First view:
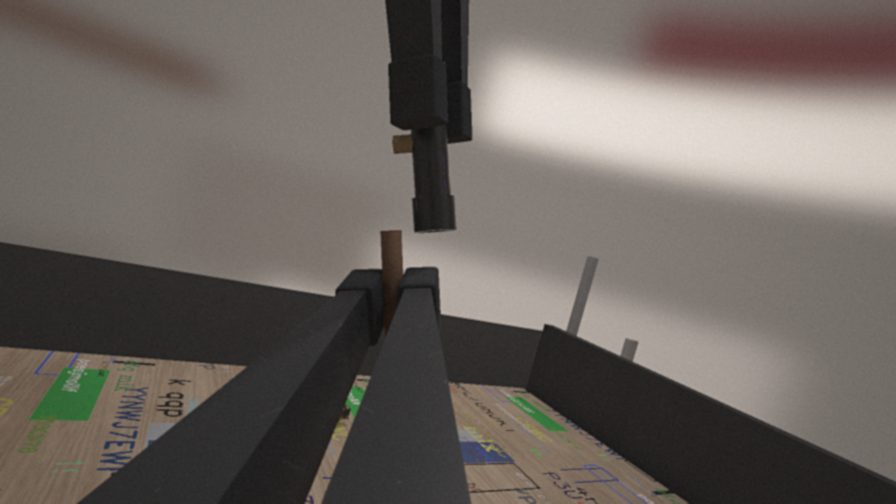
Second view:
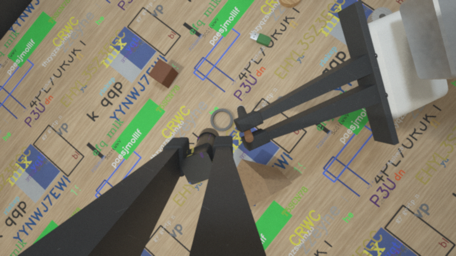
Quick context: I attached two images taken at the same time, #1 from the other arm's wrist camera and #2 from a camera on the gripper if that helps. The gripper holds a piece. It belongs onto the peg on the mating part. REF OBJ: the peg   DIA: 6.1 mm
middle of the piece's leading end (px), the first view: (435, 231)
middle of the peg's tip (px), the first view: (390, 230)
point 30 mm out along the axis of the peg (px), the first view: (386, 125)
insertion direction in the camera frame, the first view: [0.04, 1.00, 0.02]
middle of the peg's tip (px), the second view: (249, 138)
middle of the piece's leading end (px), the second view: (209, 137)
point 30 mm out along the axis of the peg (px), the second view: (252, 150)
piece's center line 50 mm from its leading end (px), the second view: (199, 164)
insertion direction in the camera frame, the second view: [0.01, -0.22, 0.98]
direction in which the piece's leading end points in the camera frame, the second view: [0.02, -0.25, 0.97]
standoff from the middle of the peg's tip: 0.4 mm
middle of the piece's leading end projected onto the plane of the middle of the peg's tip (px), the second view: (209, 137)
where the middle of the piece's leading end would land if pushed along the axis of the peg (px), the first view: (435, 232)
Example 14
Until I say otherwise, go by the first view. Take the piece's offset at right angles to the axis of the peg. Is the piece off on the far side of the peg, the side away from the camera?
Yes
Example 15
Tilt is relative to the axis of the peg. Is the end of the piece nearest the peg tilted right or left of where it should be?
right
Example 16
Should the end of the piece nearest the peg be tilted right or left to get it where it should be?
left
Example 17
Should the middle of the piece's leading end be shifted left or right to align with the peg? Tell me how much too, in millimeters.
left, 13.8 mm
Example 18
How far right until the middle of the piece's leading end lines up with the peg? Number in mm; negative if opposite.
-13.8
